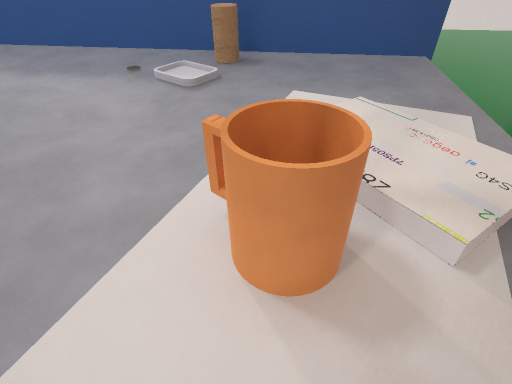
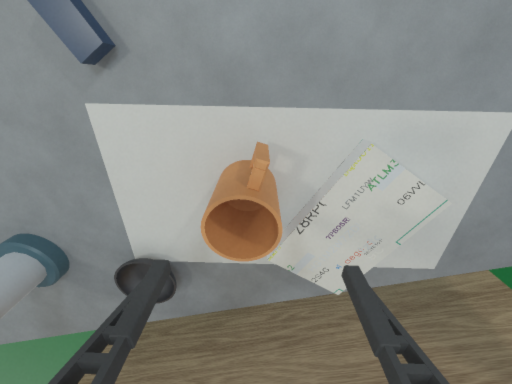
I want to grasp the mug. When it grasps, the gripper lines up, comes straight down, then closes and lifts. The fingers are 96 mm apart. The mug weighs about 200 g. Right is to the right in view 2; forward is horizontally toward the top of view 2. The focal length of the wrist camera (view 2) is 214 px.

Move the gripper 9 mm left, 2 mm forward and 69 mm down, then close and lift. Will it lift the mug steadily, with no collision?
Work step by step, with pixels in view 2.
Open fingertips: [189, 200] and [303, 204]
Their height above the table: 84 mm
Way in: clear.
The fingers overlap it by 4 mm from their tips.
They meet a corner or a slope.
That's too steep for friction to hold.
Answer: No

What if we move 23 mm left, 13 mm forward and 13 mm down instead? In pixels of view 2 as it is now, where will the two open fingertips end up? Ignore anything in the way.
[135, 232] and [299, 237]

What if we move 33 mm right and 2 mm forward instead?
[229, 263] and [403, 269]

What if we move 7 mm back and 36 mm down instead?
[190, 234] and [323, 238]

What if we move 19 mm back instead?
[176, 288] and [336, 293]

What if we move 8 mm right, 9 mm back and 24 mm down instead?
[198, 248] and [340, 252]

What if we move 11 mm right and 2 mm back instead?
[190, 267] and [361, 272]

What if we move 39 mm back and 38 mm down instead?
[197, 264] and [316, 267]

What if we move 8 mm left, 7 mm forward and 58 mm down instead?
[186, 202] and [308, 205]
